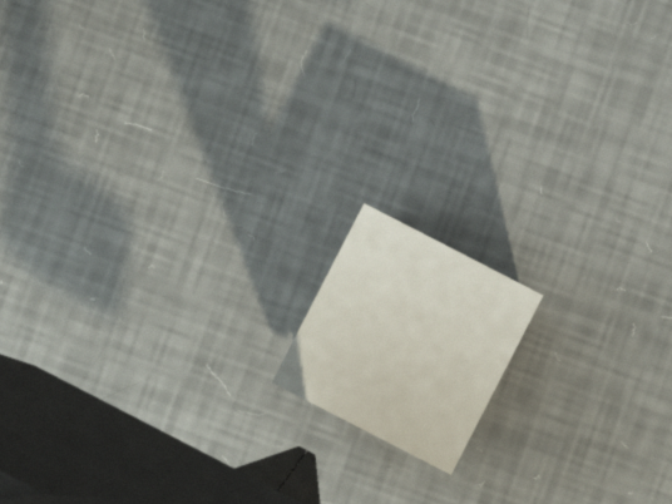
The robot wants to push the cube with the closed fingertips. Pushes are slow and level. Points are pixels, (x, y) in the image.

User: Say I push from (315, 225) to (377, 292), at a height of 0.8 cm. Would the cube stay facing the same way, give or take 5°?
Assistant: Yes
